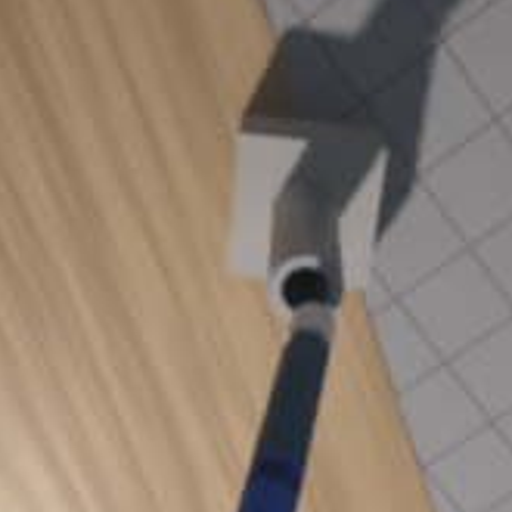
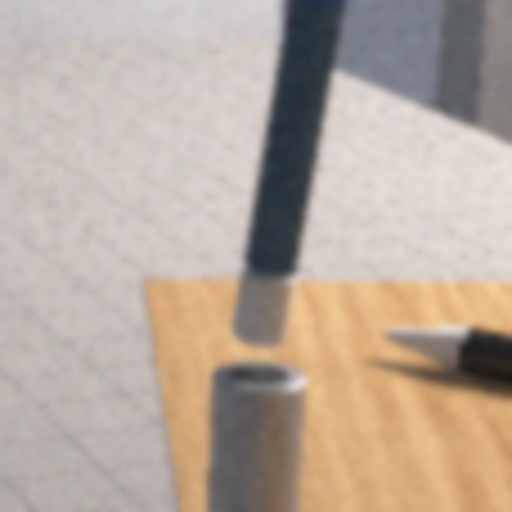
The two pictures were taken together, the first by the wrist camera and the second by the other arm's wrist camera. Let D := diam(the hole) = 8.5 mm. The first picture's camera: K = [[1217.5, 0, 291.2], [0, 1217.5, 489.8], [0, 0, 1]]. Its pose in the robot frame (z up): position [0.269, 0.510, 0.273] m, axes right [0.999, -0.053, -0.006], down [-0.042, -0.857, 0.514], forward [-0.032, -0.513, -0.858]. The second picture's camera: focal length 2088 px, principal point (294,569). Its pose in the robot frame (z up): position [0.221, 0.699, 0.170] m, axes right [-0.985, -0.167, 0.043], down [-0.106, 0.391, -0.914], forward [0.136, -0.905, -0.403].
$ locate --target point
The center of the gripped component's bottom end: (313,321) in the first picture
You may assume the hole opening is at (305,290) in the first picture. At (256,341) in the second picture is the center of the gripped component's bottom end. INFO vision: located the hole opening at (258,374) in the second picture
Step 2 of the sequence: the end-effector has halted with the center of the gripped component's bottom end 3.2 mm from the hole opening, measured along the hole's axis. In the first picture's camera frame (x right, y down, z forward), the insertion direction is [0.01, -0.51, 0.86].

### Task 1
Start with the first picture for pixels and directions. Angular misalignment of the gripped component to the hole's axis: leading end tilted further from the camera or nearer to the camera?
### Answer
Nearer

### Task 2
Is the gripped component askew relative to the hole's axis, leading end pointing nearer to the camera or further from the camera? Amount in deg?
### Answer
Nearer, 3.8°

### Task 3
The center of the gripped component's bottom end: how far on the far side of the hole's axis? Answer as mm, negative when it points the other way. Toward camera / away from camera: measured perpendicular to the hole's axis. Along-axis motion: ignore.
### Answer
+4.2

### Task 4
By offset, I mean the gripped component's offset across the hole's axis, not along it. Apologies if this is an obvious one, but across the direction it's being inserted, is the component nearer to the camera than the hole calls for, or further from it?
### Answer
further

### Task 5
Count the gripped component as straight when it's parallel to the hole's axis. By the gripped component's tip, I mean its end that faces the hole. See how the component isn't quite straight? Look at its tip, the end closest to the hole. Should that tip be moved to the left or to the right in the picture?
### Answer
Left

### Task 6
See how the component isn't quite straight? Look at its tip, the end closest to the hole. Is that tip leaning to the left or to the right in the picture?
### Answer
Right
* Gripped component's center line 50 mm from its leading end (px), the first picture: (272,489)
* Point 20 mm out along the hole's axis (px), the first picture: (306,338)
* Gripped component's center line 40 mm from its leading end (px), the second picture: (308,44)
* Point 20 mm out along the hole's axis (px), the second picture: (264,228)
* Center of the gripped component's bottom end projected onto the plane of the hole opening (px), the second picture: (255,364)
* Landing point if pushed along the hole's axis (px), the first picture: (313,313)
